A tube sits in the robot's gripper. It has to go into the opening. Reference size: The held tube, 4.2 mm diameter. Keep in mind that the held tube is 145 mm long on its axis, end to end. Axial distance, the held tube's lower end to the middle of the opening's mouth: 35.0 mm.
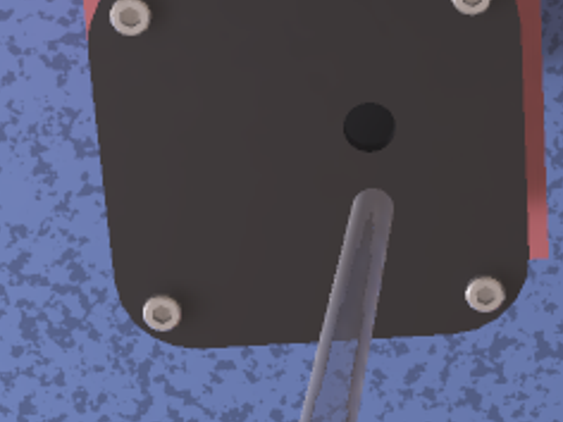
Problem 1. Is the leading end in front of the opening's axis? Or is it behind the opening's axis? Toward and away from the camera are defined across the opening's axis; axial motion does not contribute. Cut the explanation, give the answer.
in front
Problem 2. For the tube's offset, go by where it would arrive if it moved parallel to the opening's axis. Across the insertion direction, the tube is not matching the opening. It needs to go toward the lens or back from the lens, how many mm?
Back from the lens, 3.6 mm.
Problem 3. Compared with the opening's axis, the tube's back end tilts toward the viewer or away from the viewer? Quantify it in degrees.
7° toward
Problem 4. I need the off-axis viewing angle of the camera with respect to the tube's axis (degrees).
14
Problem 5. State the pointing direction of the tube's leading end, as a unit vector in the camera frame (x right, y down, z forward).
[0.06, -0.27, 0.96]
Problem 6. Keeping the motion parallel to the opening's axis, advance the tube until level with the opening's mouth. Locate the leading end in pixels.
(370, 98)
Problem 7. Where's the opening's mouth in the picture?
(369, 127)
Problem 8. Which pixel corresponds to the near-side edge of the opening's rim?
(369, 102)
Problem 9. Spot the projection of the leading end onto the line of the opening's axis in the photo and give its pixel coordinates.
(371, 240)
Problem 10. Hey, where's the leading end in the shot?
(373, 208)
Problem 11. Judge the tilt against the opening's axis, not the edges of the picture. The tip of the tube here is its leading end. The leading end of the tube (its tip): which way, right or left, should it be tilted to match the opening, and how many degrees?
Left, 3°
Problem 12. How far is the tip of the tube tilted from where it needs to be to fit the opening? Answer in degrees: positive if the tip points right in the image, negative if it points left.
+3°
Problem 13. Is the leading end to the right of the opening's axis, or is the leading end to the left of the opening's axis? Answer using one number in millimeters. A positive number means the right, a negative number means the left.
+0.2
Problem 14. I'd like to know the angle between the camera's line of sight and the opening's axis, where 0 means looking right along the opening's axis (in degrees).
19
